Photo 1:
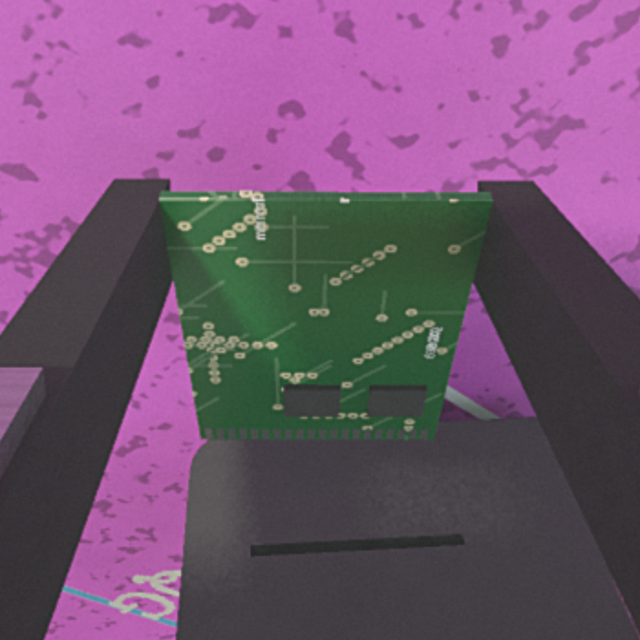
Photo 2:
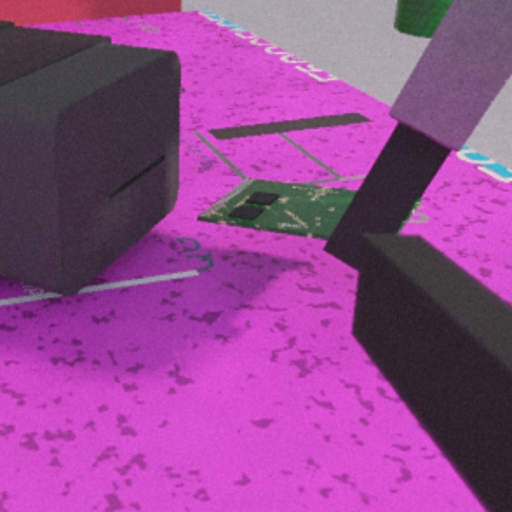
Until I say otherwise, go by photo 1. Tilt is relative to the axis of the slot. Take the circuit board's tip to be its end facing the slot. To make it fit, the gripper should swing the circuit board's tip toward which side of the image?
Right

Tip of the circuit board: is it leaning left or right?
Left.

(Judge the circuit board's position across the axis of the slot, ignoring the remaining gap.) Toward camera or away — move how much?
4.6 mm toward the camera.

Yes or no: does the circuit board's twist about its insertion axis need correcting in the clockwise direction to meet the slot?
No

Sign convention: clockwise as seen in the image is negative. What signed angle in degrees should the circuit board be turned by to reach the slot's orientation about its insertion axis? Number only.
2

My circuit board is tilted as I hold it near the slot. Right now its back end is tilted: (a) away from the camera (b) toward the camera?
b

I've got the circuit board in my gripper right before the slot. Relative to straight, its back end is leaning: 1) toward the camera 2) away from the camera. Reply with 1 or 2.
1

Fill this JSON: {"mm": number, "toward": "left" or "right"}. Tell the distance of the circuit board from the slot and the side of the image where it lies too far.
{"mm": 8.0, "toward": "left"}
